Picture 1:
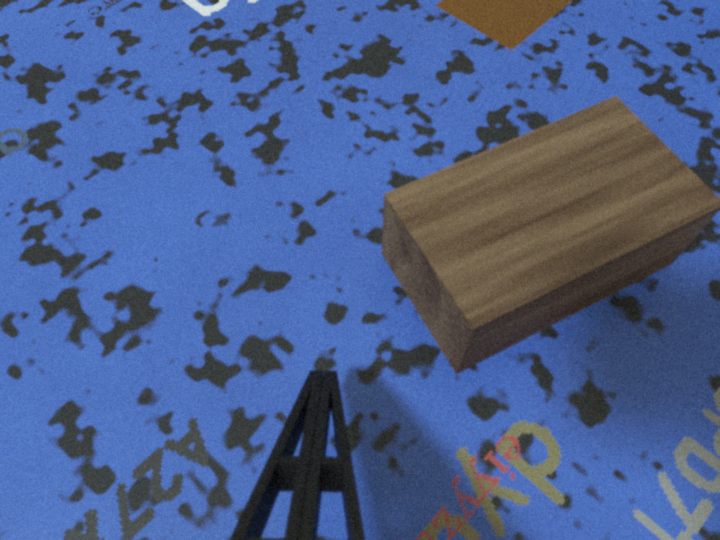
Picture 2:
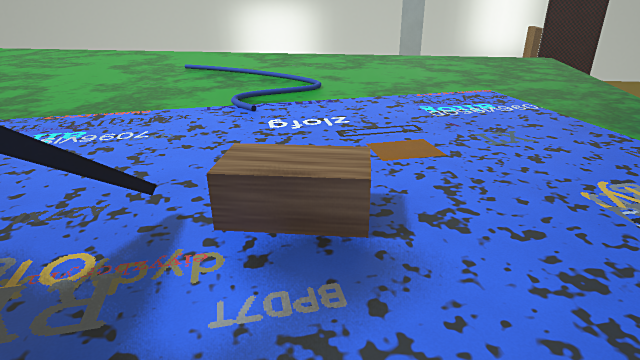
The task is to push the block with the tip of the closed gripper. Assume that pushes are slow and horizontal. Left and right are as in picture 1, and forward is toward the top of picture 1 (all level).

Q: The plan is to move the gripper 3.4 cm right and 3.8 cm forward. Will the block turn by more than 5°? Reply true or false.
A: true

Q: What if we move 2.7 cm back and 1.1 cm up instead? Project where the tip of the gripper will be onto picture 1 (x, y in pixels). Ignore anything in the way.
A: (314, 508)

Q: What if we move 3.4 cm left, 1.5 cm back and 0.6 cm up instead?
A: (144, 443)

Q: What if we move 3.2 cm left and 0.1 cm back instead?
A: (172, 387)
